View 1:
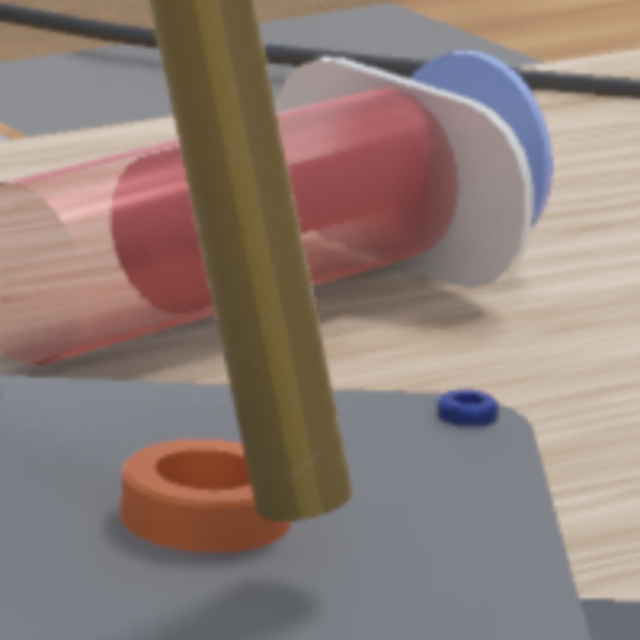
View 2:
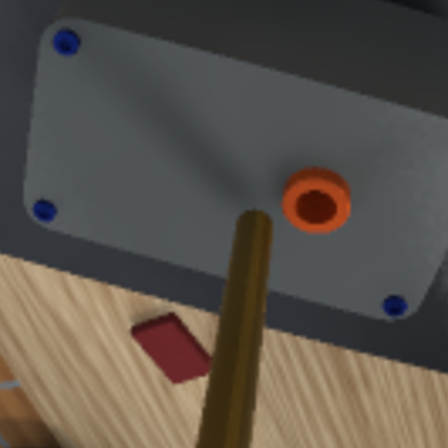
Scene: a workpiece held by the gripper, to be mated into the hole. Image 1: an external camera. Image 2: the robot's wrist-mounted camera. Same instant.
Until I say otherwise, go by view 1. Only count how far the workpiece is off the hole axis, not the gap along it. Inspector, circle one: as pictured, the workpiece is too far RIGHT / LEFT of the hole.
Right

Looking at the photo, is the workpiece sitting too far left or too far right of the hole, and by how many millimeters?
Too far right, 7.7 mm

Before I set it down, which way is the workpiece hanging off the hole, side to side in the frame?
Right

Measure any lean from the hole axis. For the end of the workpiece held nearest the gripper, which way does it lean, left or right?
left

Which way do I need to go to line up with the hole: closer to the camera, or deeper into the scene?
Deeper into the scene.
